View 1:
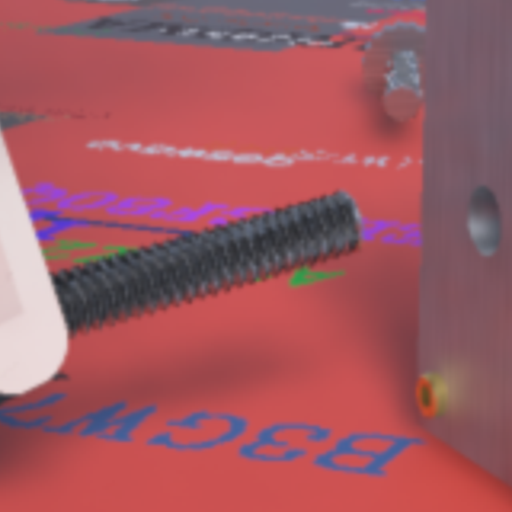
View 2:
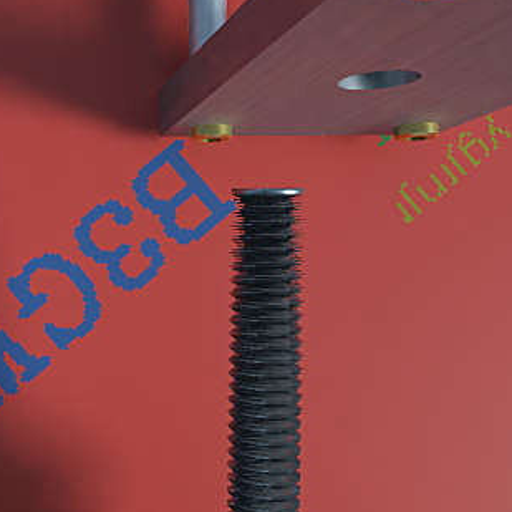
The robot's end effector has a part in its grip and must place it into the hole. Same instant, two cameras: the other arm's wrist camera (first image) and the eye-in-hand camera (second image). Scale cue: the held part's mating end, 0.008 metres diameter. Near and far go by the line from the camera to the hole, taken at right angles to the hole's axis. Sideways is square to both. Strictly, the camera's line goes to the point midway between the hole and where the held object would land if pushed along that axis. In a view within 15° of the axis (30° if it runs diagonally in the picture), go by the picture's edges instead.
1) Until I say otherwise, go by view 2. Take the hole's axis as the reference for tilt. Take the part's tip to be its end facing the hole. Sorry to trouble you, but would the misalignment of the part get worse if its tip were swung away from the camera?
No
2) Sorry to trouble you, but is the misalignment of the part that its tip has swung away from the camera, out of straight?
No
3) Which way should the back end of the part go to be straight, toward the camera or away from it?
Toward the camera, by 8°.
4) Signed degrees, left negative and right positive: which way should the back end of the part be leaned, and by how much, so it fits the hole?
+3°
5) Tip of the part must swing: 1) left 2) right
1
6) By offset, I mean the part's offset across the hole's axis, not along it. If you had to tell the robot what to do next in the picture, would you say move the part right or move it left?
I'd say move it right.
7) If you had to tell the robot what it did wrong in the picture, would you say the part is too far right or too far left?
I'd say it's too far left.
